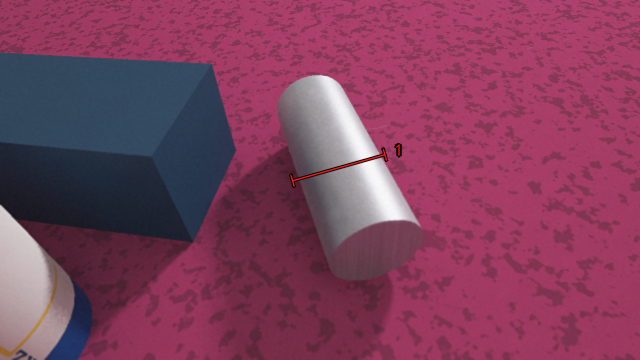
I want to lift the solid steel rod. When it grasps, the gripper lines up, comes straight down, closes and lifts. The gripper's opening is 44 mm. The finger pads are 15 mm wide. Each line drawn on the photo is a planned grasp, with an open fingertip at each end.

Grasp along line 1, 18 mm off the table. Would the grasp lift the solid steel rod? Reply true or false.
true
